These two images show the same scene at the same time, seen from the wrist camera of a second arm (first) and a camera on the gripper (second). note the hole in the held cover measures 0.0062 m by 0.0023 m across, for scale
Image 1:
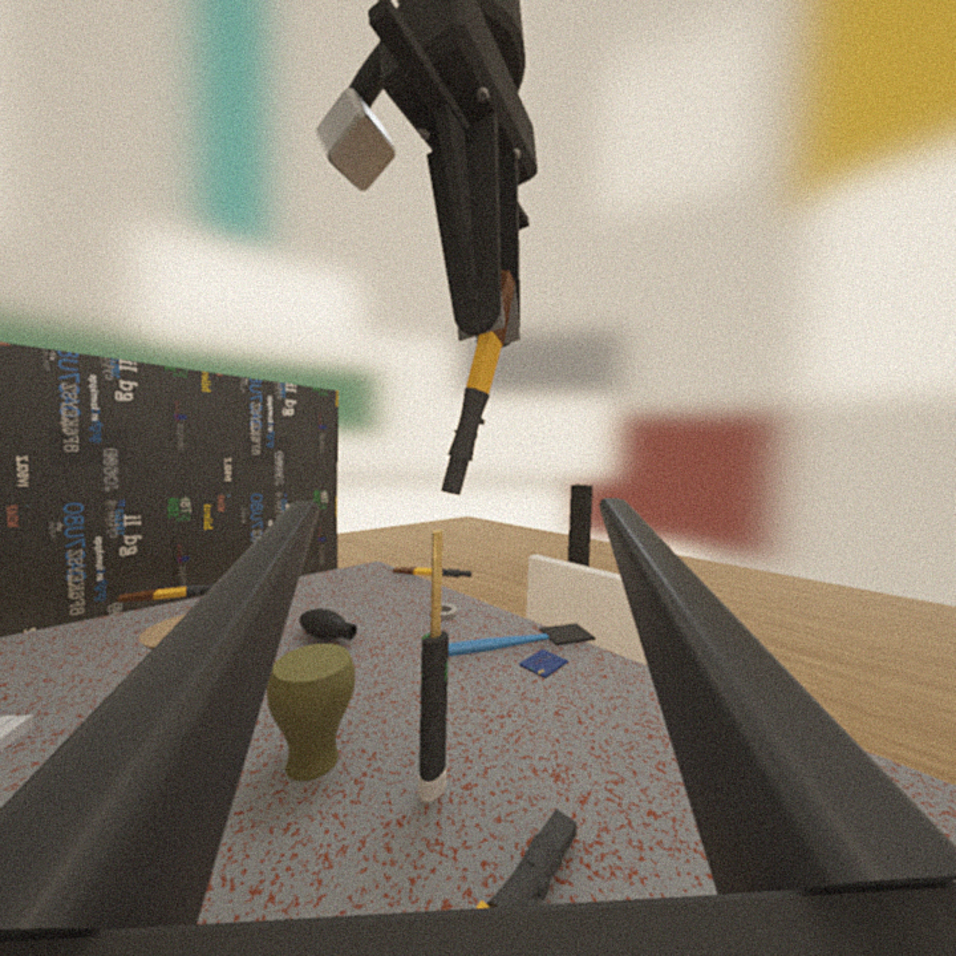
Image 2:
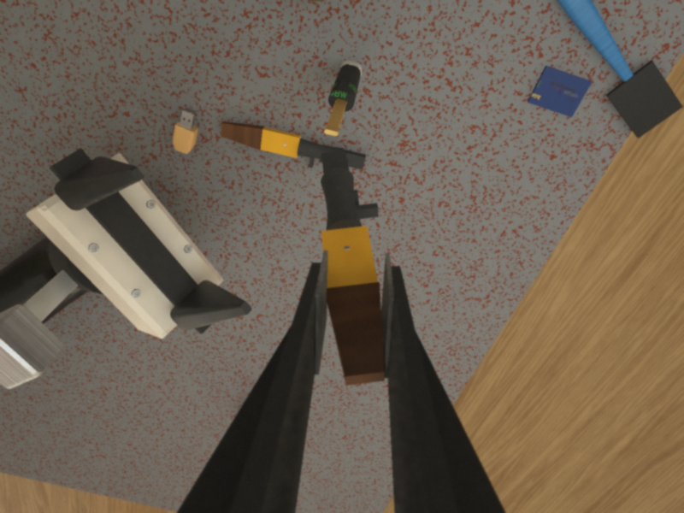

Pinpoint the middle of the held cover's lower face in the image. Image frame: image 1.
[450, 493]
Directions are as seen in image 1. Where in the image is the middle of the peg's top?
[437, 531]
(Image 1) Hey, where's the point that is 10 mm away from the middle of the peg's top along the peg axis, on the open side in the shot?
[438, 509]
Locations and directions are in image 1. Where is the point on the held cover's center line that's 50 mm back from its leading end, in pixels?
[478, 388]
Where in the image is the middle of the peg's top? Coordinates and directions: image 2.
[331, 132]
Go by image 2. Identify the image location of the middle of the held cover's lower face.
[334, 158]
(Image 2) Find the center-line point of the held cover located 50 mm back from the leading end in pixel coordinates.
[345, 238]
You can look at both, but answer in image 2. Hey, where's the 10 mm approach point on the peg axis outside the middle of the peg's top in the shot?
[328, 140]
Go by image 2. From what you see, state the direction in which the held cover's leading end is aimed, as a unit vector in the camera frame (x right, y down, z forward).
[-0.10, -0.68, 0.73]
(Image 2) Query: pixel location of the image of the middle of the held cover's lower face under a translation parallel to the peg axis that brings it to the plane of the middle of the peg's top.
[338, 143]
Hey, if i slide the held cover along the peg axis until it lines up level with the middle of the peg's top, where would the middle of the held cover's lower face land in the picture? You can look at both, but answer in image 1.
[449, 531]
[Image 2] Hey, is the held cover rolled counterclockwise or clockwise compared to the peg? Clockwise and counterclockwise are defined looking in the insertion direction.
Counterclockwise
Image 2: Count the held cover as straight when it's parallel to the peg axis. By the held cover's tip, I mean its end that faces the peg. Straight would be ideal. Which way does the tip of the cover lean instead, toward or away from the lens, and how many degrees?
Toward the lens, 7°
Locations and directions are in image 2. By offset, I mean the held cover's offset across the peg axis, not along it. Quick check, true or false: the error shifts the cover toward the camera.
False
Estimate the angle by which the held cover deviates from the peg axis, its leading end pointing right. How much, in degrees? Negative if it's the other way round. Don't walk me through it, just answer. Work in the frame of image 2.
-12
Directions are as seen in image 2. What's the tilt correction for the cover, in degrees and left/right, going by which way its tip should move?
12° right
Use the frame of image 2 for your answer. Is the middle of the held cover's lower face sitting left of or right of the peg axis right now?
Right
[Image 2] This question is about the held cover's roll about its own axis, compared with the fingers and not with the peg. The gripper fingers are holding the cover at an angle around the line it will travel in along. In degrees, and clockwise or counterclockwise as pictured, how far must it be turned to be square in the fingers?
5 degrees, clockwise
